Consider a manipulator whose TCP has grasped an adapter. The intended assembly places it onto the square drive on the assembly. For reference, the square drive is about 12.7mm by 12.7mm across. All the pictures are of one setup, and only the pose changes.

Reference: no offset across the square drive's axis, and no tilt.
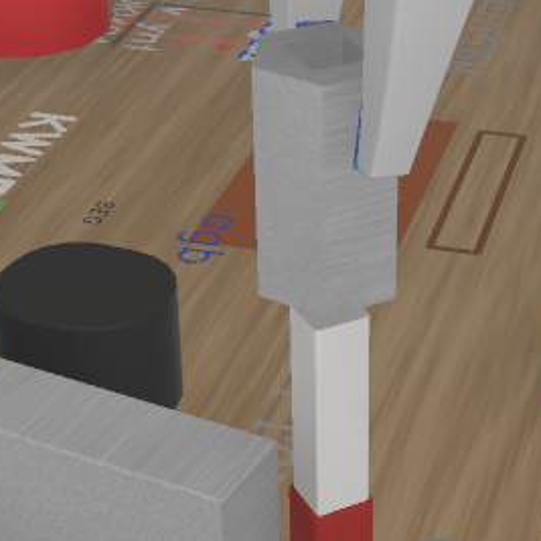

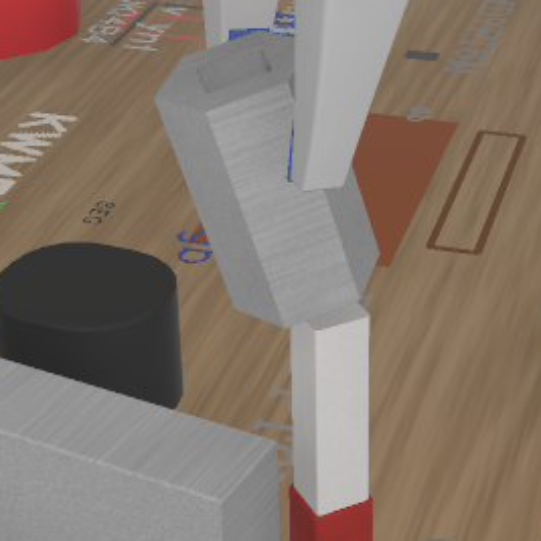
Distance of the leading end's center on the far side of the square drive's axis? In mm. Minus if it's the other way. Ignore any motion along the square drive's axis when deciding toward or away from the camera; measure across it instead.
-0.9
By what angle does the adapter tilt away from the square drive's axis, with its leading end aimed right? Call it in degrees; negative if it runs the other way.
15.6
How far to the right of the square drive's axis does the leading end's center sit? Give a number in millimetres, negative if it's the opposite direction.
-4.3

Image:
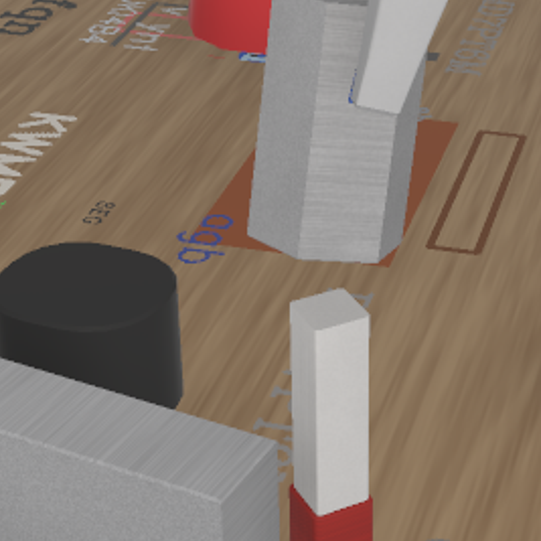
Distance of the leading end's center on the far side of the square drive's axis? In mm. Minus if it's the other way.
-2.0
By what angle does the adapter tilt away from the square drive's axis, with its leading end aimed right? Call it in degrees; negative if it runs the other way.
-7.1
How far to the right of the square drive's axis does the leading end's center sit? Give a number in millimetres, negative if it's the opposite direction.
-0.8

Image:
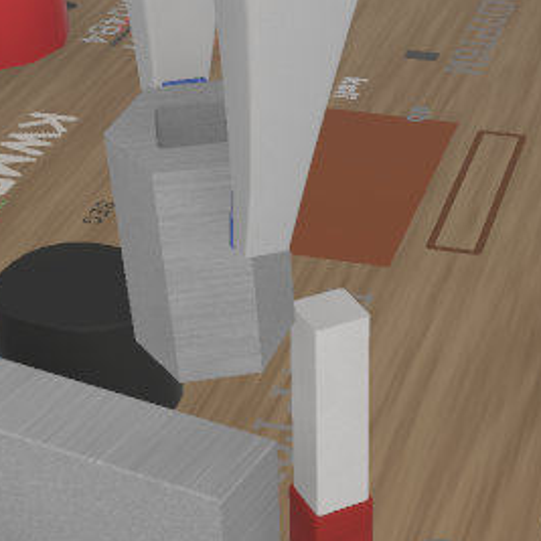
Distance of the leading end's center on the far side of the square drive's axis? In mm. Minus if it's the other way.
-11.3
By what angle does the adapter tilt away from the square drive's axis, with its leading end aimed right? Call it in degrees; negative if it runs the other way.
2.5
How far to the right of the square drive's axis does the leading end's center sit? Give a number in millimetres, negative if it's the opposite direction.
-22.9

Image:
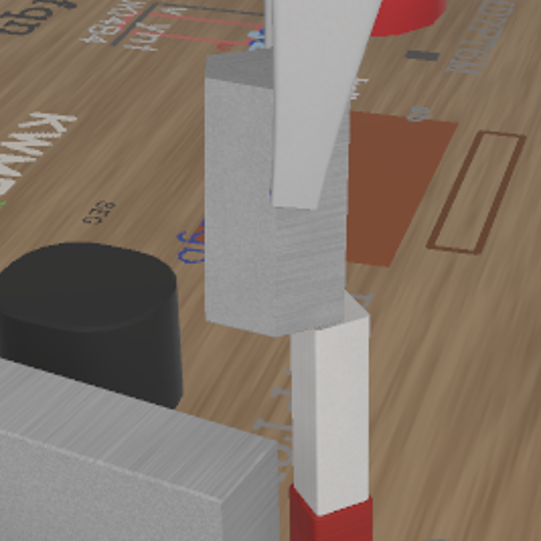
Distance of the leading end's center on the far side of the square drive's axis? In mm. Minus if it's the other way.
-4.2
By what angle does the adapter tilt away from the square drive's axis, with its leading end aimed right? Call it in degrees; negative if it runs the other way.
-1.9
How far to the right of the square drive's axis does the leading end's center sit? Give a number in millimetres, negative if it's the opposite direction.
-11.2

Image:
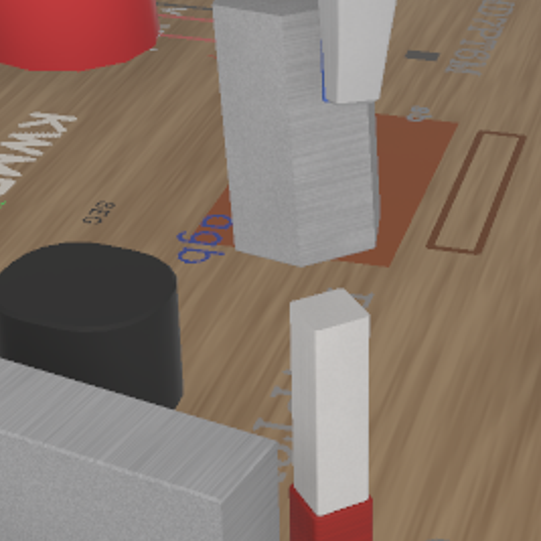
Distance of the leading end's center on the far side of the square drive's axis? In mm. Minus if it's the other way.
-3.5
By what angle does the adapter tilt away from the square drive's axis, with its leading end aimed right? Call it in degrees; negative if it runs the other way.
3.1
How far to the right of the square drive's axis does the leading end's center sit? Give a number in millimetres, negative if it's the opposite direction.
-3.9

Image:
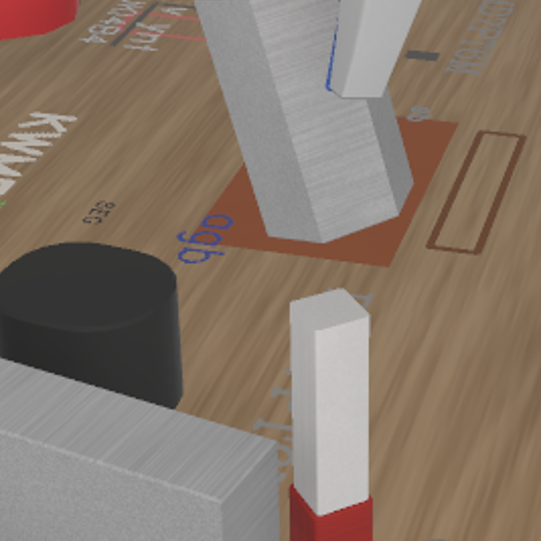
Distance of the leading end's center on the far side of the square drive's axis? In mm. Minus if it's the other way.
1.3
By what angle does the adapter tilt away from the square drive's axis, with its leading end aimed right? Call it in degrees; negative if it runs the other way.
15.1
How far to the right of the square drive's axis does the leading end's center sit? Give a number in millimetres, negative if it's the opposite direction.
2.7

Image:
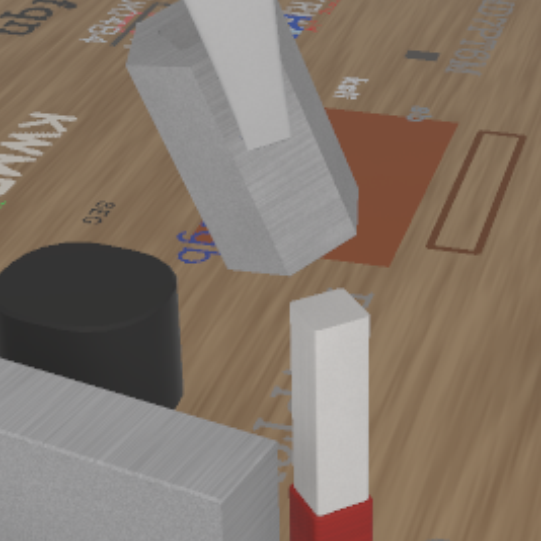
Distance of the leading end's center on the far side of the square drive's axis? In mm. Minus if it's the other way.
3.0
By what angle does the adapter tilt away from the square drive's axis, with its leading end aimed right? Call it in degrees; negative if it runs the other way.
19.8
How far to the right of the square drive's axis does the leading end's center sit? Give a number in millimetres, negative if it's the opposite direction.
-6.9
